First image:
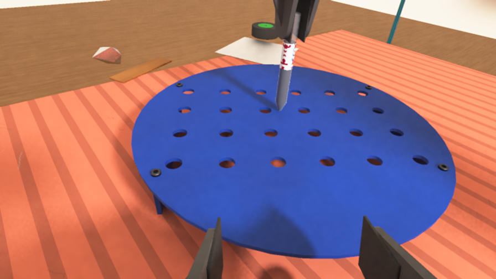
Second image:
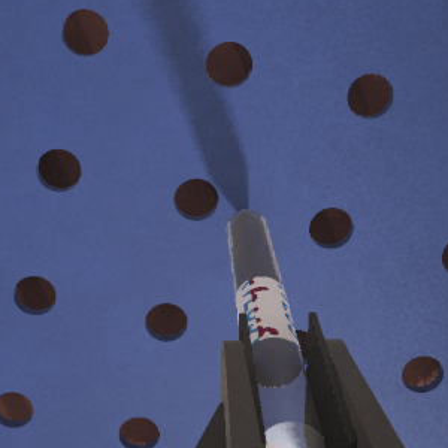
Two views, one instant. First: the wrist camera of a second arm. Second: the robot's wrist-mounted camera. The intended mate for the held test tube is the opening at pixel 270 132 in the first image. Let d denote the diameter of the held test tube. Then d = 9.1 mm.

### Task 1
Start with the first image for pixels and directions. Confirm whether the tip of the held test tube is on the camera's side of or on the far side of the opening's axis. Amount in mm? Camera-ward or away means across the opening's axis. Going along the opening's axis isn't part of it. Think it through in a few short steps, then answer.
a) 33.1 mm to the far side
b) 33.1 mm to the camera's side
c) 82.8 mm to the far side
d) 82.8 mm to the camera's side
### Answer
The first image: tip at (279, 110), opening at (270, 132)
The second image: tip at (244, 213), opening at (166, 322)
Let g be the gap along the axis, d the offset away from the first image's camera, and s the offset to the right in the first image
s ≈ 4.4 mm
In the first image it looks 18.8 mm out along the axis: 0.83 g + 0.56 d - 0.01 s = 18.8
In the second image it looks -24.8 mm out along the axis: 0.5 g - 0.8 d + 0.33 s = -24.8
Solving: g = 0.4 mm, d = 33.1 mm
So: a
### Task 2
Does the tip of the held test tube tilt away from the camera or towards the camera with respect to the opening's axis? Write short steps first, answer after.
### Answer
If it were straight, the held test tube would be seen about 60° from end-on
It's seen about 58° from end-on
Its tail end leans 60 - 58 = 2° towards the camera, so its tip points away from the camera
So: away
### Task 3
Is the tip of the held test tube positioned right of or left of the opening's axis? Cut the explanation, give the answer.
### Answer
right
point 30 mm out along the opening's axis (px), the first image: (275, 95)
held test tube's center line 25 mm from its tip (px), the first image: (283, 82)
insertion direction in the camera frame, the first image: [-0.06, 0.81, 0.59]
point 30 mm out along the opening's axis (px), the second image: (163, 400)
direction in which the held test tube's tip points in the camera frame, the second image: [0.01, -0.29, 0.96]
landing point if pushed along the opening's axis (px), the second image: (244, 213)
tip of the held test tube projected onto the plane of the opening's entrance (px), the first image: (279, 110)
